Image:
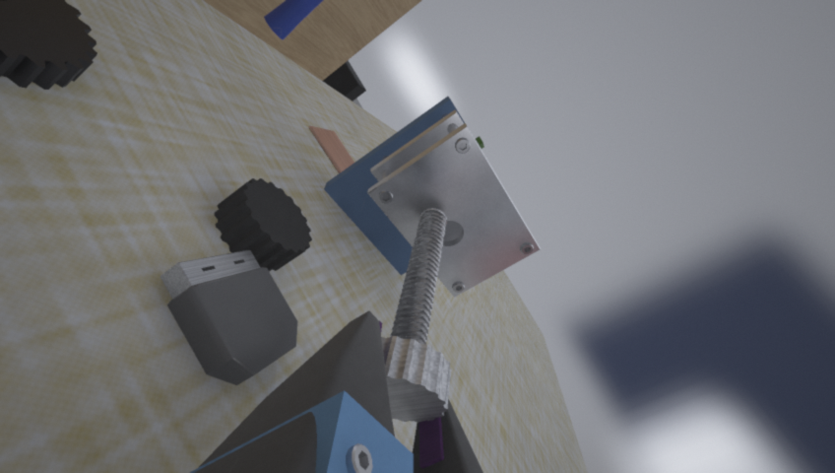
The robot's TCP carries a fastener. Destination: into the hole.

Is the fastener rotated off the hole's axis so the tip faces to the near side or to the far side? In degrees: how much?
9 deg to the near side

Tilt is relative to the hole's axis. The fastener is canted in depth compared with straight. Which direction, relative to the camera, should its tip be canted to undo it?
Away from the camera

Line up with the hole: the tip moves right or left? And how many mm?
4.9 mm right

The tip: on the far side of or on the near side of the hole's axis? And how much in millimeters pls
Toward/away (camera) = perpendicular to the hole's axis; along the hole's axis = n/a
11.9 mm to the near side

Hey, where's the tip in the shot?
[433, 218]

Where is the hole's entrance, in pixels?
[449, 233]

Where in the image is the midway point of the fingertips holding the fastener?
[401, 358]

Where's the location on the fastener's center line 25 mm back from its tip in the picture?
[425, 259]

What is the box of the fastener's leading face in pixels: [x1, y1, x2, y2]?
[420, 207, 446, 228]

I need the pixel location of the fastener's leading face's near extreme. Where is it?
[430, 207]

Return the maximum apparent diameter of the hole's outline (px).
30

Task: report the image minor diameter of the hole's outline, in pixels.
25

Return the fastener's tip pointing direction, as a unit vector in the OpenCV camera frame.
[0.16, -0.68, 0.72]

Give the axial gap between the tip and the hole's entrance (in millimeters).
3.7

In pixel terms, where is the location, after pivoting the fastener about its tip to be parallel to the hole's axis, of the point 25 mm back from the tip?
[440, 248]

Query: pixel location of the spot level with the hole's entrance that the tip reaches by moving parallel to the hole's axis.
[432, 214]
